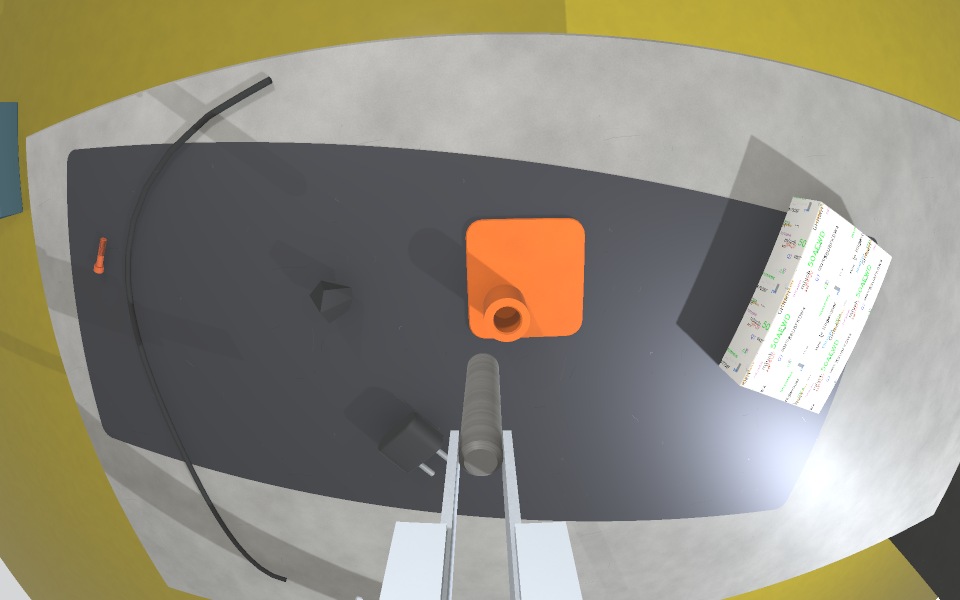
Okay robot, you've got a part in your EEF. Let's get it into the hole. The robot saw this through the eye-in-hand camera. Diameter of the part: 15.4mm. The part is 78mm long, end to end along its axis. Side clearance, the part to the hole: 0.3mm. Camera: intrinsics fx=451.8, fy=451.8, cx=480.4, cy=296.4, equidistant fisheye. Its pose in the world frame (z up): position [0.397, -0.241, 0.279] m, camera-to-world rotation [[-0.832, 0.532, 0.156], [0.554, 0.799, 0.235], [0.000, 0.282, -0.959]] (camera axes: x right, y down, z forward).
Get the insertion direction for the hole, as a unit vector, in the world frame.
[0.00, 0.00, -1.00]

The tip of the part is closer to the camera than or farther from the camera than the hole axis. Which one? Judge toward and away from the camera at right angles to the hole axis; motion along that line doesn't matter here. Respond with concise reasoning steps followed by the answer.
Leading end at [483, 365], hole at [507, 320]
Gap along the axis ≈ 44.3 mm
Pushed straight in, it lands at [482, 333]
Its miss has a component of 11.1 px farther from the camera
Scale that way ≈ 1.62 px/mm
Offset = 11.1 / 1.62 = 6.9 mm
So: farther

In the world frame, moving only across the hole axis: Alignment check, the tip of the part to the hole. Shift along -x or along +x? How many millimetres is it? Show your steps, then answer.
Move right ≈ 14.7 mm, along [-0.88, 0.48, 0.00]
Move farther from the camera ≈ -6.9 mm, along [0.48, 0.88, 0.00]
x: 14.7 × -0.88 + -6.9 × 0.48 = -16.2 mm
So: 16.2 mm -x

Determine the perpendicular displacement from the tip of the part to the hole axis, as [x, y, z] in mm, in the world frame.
[-16.2, 1.0, 0.0]

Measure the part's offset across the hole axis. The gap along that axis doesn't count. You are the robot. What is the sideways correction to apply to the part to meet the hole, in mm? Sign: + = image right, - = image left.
+14.7 mm

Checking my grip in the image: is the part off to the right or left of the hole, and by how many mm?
Left, 14.7 mm

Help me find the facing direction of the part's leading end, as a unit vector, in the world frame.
[-0.01, 0.01, -1.00]

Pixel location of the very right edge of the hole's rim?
[520, 319]

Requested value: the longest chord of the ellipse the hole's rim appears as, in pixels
28

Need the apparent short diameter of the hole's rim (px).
26
